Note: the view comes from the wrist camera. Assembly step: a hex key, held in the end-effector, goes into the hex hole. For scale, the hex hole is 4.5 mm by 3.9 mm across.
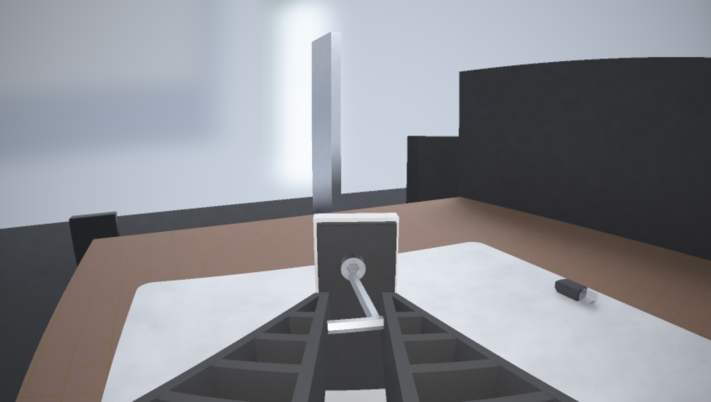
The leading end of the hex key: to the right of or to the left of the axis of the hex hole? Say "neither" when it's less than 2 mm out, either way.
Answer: neither
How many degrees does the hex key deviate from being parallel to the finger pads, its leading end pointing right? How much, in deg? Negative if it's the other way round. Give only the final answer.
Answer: -10
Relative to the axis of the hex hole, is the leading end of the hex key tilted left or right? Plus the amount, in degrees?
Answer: 7 deg left
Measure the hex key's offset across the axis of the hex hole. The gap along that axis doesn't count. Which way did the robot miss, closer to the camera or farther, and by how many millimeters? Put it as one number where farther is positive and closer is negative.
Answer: +2 mm
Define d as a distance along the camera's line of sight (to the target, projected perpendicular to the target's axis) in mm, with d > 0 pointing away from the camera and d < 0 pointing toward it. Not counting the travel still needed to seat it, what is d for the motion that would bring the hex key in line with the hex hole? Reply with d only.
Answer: -2
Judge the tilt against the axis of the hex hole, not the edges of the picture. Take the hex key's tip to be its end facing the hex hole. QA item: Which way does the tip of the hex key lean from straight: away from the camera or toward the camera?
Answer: The tip leans 2° away from the camera.
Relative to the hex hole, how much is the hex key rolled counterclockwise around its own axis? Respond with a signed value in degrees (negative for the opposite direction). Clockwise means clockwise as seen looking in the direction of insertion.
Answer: 0
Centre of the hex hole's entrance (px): [353, 269]
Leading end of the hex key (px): [352, 276]
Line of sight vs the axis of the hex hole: 22 deg
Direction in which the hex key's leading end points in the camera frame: [-0.18, -0.15, 0.97]
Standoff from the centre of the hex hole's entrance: 2 mm
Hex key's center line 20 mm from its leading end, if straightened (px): [355, 300]
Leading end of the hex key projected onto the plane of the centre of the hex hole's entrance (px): [352, 273]
